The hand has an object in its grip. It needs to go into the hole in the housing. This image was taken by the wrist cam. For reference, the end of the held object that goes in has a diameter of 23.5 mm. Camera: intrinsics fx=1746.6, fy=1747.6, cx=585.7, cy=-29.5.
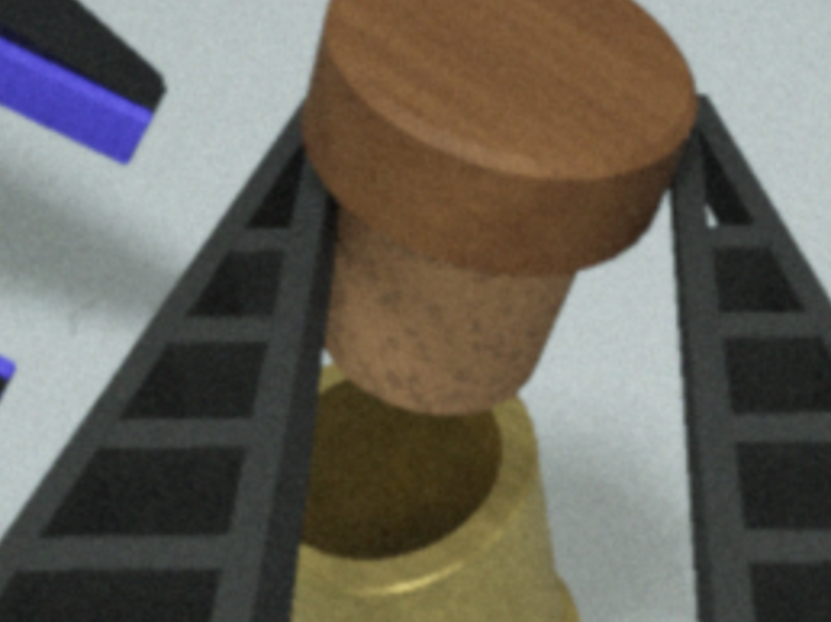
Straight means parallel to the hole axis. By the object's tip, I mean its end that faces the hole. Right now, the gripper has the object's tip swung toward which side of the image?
Left
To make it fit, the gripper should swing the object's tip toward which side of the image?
Right
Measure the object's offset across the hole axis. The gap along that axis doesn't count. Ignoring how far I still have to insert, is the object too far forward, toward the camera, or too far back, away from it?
It's too far forward.
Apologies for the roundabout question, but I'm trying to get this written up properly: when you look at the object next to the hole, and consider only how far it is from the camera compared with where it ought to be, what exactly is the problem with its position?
It's too close to the camera
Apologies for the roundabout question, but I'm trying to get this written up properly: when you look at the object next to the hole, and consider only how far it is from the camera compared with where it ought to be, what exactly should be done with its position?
Move it farther from the camera
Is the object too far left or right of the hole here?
right
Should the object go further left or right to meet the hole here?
left
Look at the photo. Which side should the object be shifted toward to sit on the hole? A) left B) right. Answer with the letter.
A
